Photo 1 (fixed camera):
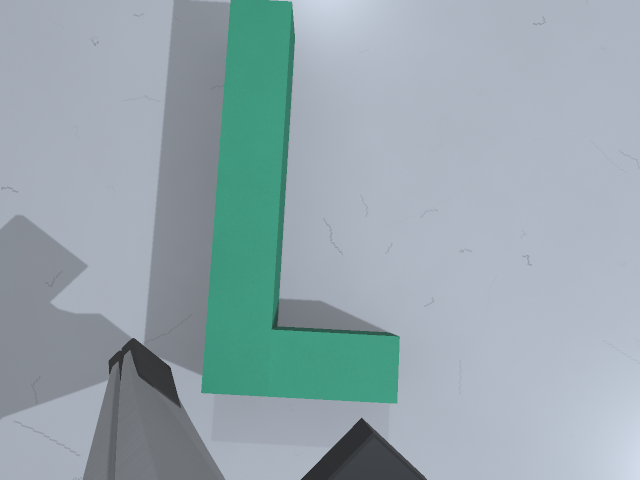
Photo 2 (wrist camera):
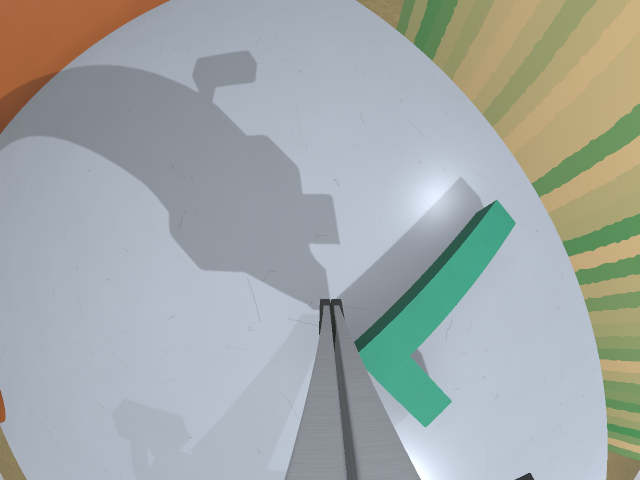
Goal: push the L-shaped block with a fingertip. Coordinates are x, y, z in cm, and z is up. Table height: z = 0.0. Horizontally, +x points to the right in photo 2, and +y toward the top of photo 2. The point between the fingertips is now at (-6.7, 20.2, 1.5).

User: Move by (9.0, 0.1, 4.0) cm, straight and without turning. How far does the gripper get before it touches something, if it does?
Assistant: About 1.6 cm
